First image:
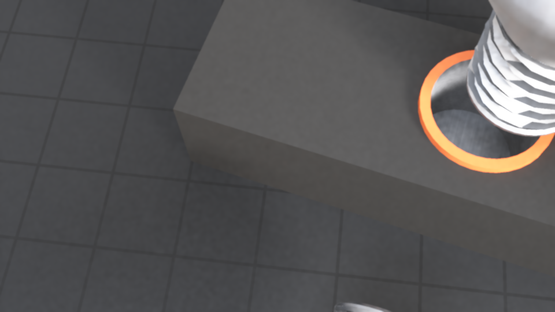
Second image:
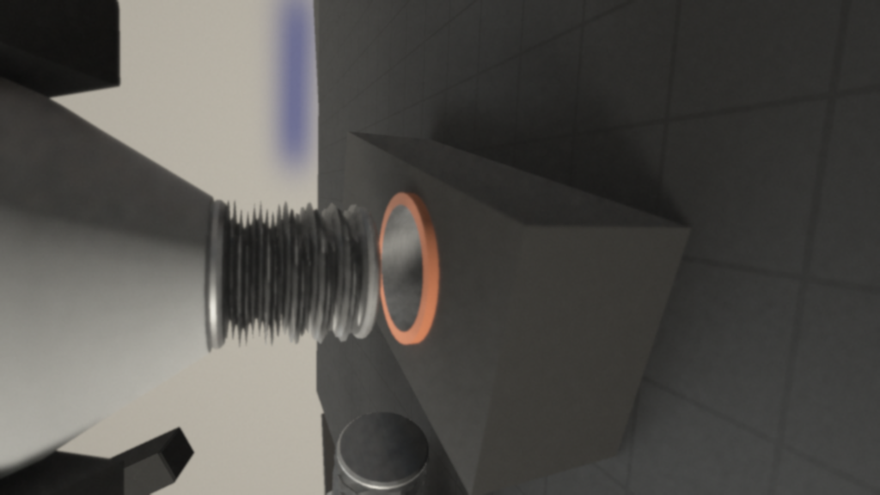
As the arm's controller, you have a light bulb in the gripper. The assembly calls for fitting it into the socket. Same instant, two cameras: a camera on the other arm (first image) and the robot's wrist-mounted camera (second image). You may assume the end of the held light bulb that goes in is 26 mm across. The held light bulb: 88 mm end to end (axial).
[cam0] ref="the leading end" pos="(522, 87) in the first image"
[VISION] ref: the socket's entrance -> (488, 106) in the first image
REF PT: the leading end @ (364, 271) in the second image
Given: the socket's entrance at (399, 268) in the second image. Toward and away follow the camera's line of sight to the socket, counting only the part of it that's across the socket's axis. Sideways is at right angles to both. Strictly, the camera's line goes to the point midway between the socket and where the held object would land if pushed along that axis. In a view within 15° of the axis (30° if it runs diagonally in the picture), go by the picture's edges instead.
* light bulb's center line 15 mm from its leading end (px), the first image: (547, 47)
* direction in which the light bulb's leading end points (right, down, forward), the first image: [0.02, 0.43, 0.90]
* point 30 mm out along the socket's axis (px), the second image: (244, 273)
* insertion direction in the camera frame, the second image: [0.91, -0.01, 0.41]
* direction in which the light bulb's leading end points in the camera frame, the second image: [0.91, 0.01, 0.41]
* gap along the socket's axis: 8.9 mm
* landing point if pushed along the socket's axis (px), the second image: (407, 270)
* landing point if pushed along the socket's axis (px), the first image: (509, 107)
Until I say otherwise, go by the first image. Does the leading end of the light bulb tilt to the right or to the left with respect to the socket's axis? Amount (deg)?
right, 1°
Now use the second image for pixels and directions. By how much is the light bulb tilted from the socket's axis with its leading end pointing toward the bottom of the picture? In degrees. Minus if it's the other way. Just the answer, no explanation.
1
